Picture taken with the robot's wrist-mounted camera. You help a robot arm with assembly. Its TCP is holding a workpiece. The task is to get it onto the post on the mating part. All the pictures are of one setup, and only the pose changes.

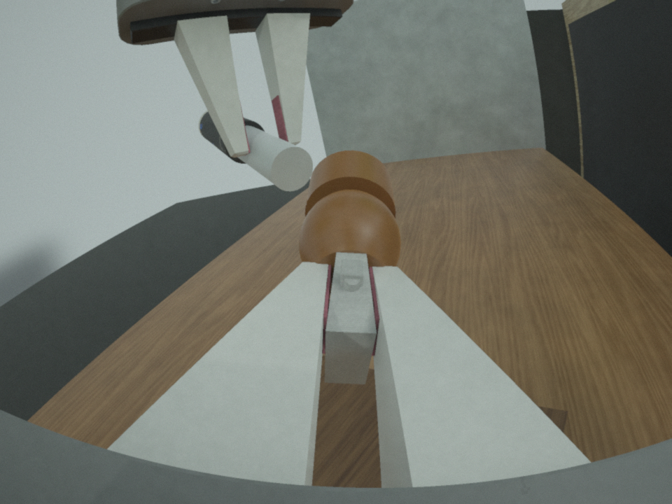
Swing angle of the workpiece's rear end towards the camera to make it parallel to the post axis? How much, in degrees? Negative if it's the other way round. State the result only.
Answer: -19.9
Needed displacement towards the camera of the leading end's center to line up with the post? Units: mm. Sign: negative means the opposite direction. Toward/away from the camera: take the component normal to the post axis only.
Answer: 5.5
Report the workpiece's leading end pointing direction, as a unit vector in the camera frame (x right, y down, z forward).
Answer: [0.04, -0.68, 0.73]

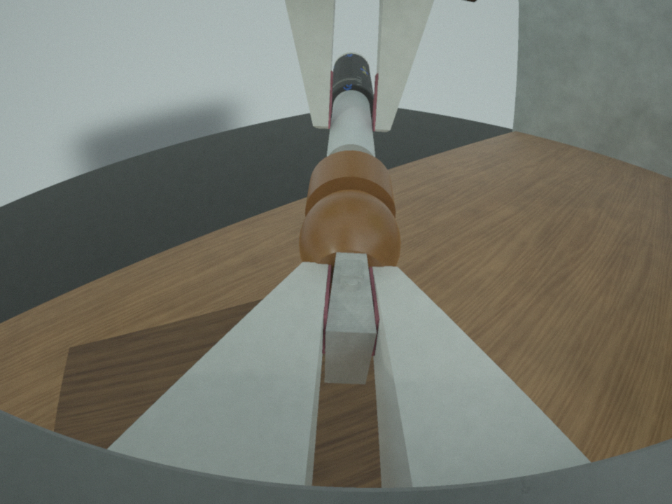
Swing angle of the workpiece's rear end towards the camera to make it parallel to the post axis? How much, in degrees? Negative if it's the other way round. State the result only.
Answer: 0.0
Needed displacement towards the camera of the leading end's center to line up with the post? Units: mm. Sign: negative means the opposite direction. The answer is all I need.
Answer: 0.0
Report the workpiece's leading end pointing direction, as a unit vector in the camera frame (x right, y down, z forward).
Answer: [0.04, -0.68, 0.73]
